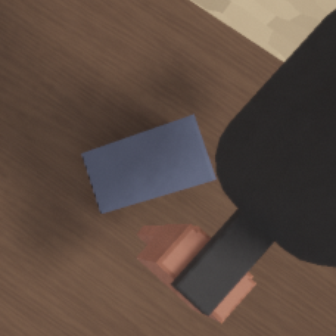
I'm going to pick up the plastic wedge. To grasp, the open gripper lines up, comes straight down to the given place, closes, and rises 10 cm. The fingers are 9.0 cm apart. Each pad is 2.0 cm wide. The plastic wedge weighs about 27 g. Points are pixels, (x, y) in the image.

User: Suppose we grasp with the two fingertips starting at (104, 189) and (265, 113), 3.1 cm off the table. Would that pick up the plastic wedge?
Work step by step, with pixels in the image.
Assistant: Way in: clear.
Between the pads: nothing. They close 0.4 cm short of it.
Answer: No.
